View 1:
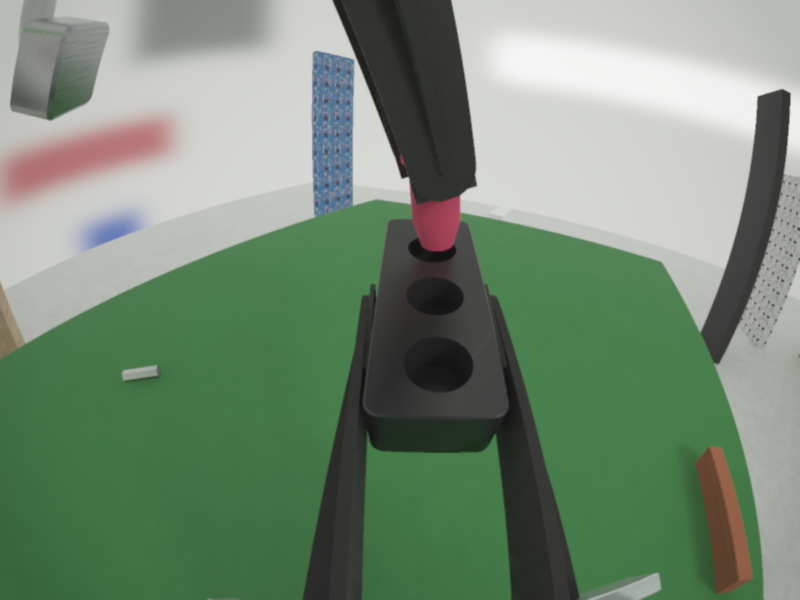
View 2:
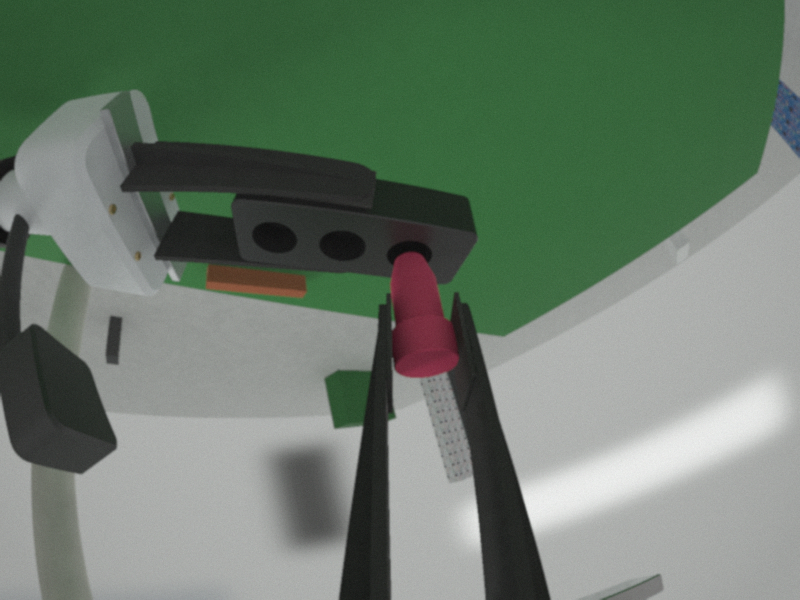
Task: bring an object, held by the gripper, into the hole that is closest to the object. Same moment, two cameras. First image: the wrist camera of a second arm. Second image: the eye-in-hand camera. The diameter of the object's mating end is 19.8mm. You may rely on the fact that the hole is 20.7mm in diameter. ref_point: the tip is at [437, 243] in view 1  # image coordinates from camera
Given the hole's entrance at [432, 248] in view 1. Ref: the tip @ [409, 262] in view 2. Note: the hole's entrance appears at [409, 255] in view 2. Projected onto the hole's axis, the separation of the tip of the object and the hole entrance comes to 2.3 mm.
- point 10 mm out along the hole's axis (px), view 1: [433, 228]
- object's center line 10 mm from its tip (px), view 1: [436, 221]
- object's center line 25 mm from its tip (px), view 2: [417, 308]
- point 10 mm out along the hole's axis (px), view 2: [410, 273]
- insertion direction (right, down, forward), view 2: [-0.02, -0.85, 0.53]
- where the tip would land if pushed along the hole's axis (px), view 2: [409, 258]
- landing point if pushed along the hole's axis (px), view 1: [436, 247]
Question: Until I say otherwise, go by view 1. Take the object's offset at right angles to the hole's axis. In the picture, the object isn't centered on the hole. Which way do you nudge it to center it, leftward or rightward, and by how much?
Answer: Leftward, 2.0 mm
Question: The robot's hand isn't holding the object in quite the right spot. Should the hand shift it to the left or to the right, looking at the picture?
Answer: It should shift it to the left.
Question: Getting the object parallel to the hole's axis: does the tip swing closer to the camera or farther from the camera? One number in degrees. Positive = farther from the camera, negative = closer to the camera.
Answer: 4
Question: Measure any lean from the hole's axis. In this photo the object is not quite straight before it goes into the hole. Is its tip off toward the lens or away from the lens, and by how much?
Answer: Toward the lens, 4°
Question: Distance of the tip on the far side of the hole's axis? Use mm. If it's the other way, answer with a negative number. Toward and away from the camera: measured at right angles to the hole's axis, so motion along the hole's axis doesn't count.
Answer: 0.7
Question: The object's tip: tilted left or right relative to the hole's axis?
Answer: right
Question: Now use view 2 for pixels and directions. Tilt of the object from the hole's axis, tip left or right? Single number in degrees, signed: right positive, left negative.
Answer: -6
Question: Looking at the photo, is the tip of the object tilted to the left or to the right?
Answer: To the left.
